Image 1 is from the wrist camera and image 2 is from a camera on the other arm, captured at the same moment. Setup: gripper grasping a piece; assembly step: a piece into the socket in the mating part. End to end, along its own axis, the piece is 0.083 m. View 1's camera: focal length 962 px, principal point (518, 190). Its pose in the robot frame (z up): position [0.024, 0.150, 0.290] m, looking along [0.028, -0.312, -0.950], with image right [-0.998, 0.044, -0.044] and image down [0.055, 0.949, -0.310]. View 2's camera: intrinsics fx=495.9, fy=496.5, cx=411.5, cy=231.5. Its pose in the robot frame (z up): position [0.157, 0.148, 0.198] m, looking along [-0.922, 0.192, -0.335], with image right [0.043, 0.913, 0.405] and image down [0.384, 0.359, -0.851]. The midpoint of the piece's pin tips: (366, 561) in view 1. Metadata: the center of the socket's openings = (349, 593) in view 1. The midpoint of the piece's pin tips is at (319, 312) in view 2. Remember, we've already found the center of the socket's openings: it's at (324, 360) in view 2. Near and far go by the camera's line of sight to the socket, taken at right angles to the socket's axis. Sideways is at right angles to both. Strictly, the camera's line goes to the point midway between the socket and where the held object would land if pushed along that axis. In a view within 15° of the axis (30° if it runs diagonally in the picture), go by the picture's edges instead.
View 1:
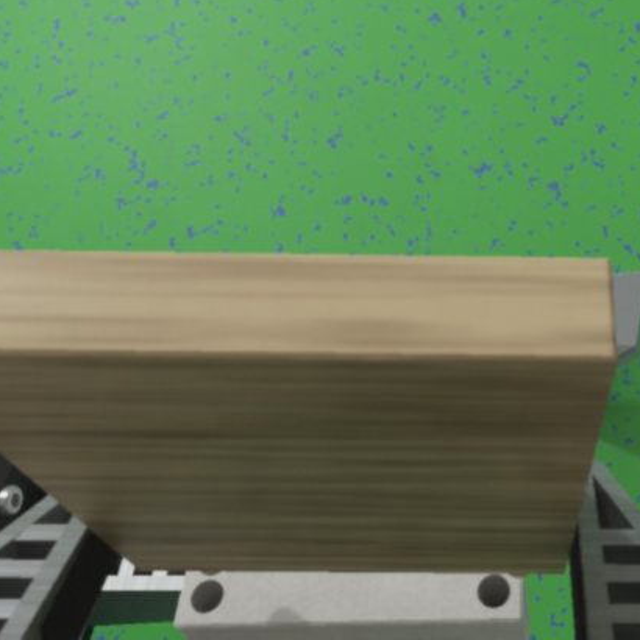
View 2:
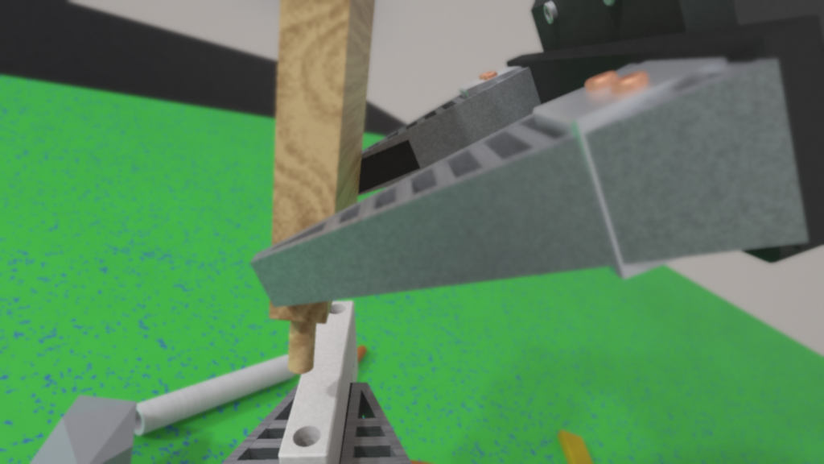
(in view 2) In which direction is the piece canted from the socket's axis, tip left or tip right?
left
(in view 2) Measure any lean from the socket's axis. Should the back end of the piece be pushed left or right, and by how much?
Left, 8.2°
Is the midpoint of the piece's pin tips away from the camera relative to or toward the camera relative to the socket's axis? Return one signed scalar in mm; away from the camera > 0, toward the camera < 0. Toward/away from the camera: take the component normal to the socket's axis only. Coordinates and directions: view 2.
4.6
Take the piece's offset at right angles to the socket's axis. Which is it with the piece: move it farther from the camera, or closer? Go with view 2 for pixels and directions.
Move it closer to the camera, 4.6 mm.
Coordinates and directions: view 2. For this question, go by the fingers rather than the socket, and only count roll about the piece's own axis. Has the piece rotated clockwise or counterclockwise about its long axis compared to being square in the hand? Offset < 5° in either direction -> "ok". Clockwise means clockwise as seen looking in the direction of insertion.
ok
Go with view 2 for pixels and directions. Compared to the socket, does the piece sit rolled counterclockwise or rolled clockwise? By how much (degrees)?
0.0°
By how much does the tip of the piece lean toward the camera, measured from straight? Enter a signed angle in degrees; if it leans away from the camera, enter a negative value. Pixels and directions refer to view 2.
3.2°
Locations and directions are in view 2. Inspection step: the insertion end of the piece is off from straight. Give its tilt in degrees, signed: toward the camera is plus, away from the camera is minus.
3.2°
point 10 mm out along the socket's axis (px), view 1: (337, 569)
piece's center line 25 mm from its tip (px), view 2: (326, 211)
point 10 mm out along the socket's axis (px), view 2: (320, 325)
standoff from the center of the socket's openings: 10.5 mm
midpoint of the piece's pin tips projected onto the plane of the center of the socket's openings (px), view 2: (322, 349)
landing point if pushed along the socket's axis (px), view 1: (377, 586)
